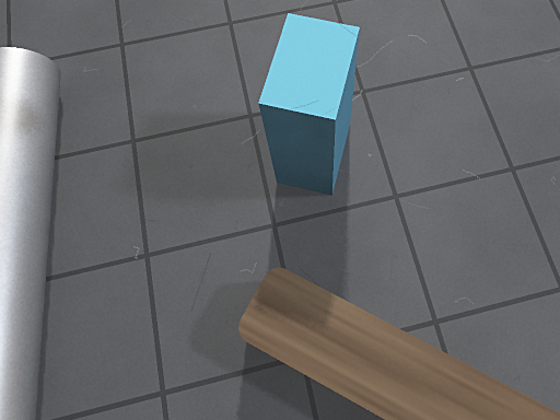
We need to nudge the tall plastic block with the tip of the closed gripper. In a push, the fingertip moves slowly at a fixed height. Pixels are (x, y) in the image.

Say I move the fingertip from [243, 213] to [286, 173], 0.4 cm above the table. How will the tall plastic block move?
It slides along with almost no turn.
